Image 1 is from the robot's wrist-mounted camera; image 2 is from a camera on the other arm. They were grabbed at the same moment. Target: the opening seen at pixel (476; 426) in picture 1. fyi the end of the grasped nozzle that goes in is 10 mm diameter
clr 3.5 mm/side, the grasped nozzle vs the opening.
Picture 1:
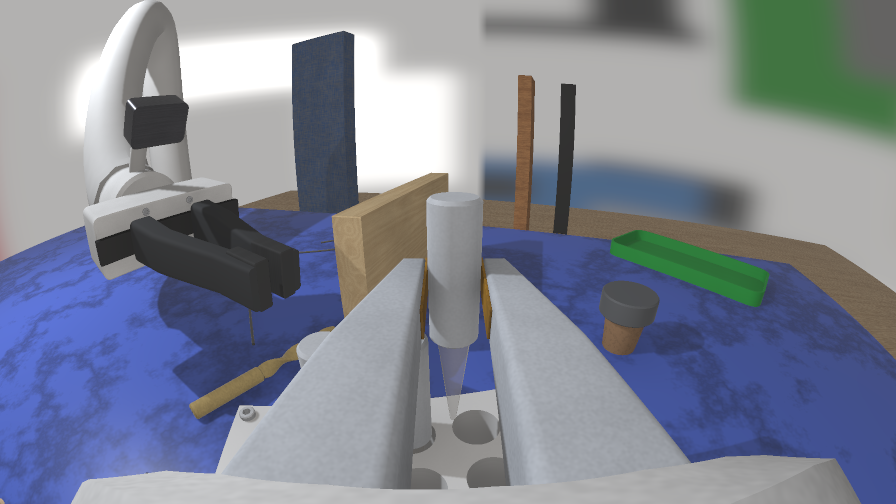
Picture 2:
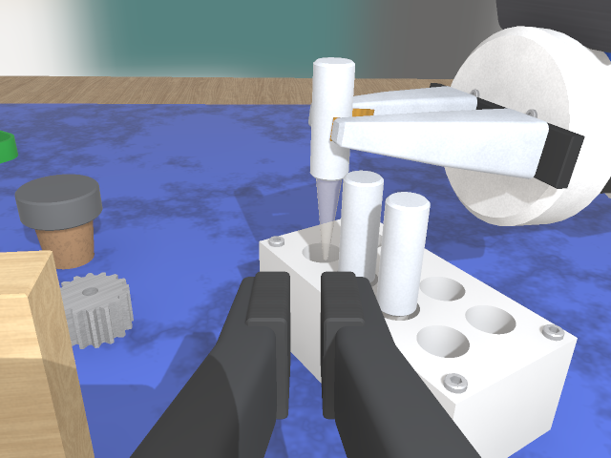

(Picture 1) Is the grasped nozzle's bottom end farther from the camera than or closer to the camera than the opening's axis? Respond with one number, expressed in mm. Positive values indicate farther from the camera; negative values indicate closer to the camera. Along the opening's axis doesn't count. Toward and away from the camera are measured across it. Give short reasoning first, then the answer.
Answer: Picture 1: tip at (452, 418), opening at (476, 426)
Picture 2: tip at (325, 258), opening at (322, 252)
Let g be the gap along the axis, d the offset away from picture 1's camera, and s the offset to the right in picture 1
s ≈ -8.3 mm
In picture 1 it looks 2.5 mm out along the axis: 0.66 g + 0.75 d + 0.04 s = 2.5
In picture 2 it looks -2.3 mm out along the axis: 0.87 g - 0.18 d + 0.45 s = -2.3
Solving: g = 2.1 mm, d = 2.0 mm
Final answer: +2.0
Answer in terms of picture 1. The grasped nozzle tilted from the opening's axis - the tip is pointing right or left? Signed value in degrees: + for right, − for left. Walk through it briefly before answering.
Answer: Tip at (452, 418)
50 mm back along its center line: (454, 293)
If it were straight, that would be at (454, 293)
The difference has a component of 0.1 px left
At about 3.61 px/mm, that's 0.1 / 3.61 = 0.0 mm
Its rear end leans asin(0.0 / 50) = 0° that way
Final answer: 0
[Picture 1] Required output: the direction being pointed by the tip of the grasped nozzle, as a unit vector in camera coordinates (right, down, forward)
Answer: [0.00, 0.94, 0.35]
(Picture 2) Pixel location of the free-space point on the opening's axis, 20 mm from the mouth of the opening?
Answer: (324, 208)
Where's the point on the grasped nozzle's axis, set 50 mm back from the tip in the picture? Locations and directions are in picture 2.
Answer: (330, 138)
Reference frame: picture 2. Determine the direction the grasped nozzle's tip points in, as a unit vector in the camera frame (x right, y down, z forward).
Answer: [-0.02, 0.89, 0.45]
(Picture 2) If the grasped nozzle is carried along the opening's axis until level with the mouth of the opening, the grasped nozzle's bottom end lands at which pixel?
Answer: (325, 262)
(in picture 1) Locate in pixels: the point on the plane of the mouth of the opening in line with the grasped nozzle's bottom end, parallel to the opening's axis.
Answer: (452, 421)
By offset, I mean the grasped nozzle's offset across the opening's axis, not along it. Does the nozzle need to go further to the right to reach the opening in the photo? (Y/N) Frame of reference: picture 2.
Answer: N
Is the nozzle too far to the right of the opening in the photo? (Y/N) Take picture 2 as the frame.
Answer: Y
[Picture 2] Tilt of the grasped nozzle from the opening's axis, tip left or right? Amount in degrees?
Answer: 0 deg
